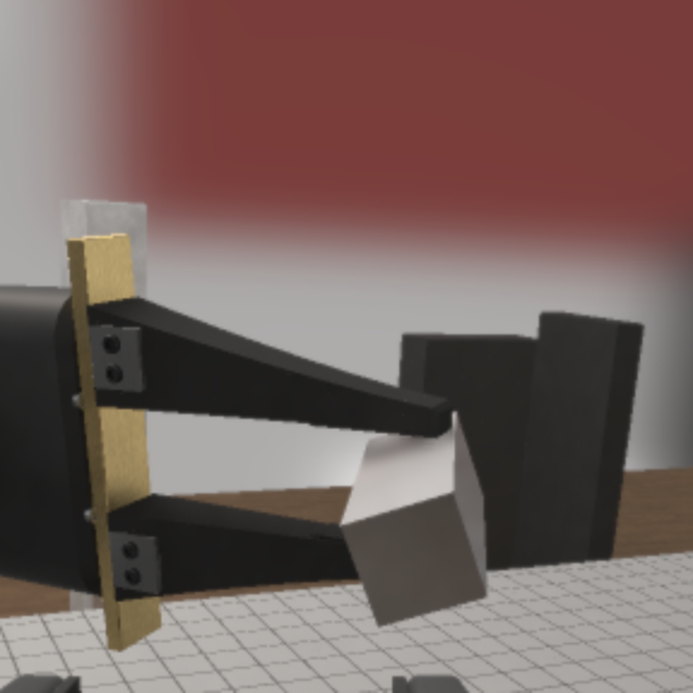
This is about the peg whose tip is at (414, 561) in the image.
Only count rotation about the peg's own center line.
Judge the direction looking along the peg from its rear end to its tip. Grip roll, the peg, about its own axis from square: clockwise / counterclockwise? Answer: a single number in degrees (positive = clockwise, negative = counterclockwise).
+18
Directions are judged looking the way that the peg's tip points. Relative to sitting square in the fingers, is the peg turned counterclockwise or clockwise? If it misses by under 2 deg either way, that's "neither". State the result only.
clockwise
